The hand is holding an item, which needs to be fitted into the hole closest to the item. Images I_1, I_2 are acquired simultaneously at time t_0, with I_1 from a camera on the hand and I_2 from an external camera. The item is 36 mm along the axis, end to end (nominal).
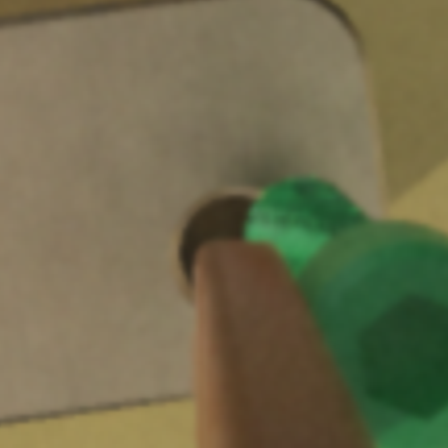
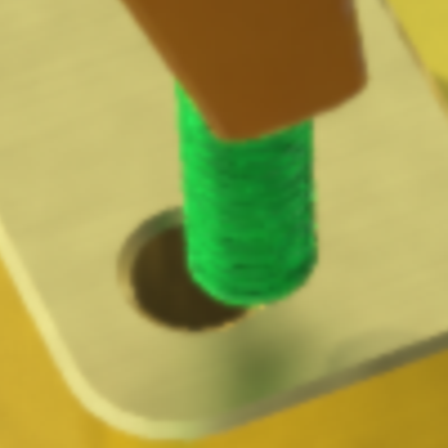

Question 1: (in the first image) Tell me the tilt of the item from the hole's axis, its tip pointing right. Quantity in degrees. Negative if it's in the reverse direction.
-1

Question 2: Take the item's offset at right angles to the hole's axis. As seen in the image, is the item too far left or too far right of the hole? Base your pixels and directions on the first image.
Too far right

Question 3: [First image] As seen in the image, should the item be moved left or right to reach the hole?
Left

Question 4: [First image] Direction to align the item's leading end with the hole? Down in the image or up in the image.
Down

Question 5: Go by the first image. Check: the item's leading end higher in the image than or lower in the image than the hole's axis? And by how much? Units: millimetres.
Higher, 3 mm
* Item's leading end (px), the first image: [301, 230]
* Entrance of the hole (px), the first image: [237, 253]
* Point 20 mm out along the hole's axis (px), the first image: [279, 318]
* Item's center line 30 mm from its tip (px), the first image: [396, 332]
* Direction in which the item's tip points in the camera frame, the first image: [-0.02, -0.04, 1.00]
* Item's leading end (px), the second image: [252, 256]
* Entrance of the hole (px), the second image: [197, 268]
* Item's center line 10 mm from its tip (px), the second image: [247, 154]
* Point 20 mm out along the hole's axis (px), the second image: [181, 59]
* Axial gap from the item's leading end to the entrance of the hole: 5 mm
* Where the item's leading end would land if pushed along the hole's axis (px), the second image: [256, 306]
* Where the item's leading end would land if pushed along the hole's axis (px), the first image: [290, 217]
